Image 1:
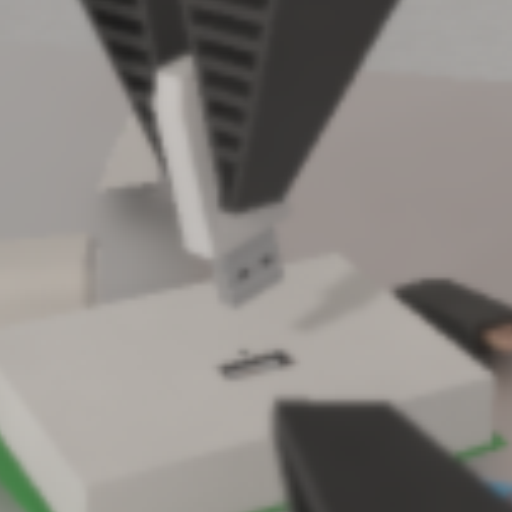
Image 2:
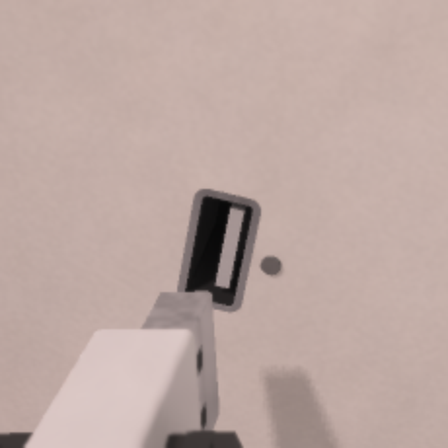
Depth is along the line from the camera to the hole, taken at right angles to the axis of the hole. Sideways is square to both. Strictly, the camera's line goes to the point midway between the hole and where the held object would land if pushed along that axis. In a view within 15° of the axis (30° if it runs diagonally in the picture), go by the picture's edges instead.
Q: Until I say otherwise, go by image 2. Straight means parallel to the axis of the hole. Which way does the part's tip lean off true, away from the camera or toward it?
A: Away

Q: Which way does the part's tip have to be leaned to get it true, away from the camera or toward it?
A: Toward

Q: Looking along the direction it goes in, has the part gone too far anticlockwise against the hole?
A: Yes

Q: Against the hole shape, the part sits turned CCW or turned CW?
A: CCW

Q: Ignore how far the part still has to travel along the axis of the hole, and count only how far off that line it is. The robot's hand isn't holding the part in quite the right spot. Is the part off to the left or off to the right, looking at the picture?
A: It's off to the right.

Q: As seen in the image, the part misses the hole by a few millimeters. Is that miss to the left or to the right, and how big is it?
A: To the right, 1.1 mm

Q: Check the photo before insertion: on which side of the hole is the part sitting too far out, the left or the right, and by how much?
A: The right, 1.1 mm
